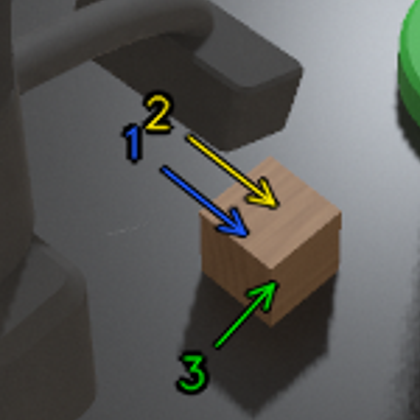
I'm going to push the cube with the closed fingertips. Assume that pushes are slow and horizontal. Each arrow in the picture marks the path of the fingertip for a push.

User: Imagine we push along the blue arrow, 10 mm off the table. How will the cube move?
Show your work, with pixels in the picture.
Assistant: The push goes from (164, 169) to (243, 233).
In the picture, it goes mostly right.
The center of mass is at (270, 241). Projected to the push's height, it's at (270, 254).
The push's line passes through the center of mass.
Pushing right, through the center of mass, slides it with almost no turn.
Answer: It slides along with almost no turn.
